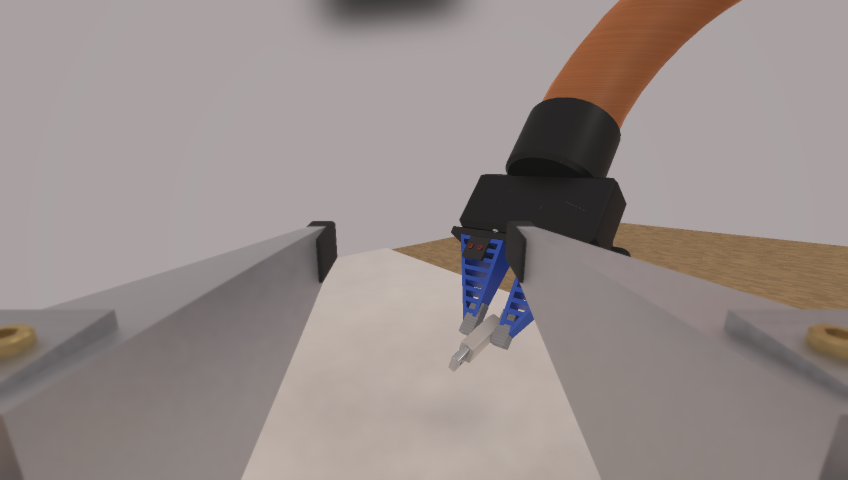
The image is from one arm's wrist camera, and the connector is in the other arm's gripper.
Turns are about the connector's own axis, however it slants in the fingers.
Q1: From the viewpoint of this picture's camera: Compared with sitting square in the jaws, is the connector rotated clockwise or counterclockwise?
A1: clockwise
